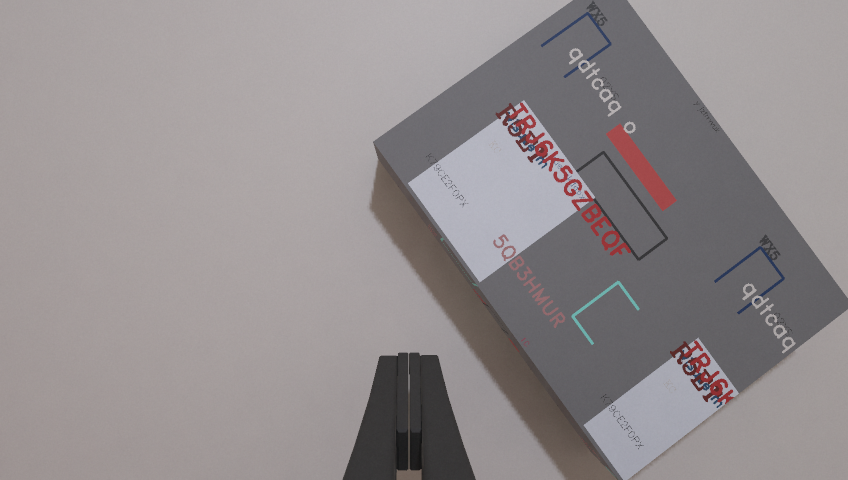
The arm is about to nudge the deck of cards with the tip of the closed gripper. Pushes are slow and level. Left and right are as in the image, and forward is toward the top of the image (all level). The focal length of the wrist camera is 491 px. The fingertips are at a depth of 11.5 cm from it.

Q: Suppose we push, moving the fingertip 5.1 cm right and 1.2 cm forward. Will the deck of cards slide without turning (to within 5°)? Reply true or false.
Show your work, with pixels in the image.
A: The push goes from (408, 371) to (621, 317).
In the image, it goes mostly right.
The center of mass is at (598, 227). Projected to the push's height, it's at (605, 225).
The push's line passes below the center of mass.
Pushing right, below the center of mass, turns it counterclockwise.
Answer: false

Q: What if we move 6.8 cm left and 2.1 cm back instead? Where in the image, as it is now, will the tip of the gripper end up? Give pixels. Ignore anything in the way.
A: (109, 467)

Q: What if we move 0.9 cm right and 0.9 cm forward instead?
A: (445, 330)

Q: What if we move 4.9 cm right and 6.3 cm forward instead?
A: (612, 108)

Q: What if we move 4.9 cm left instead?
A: (197, 372)
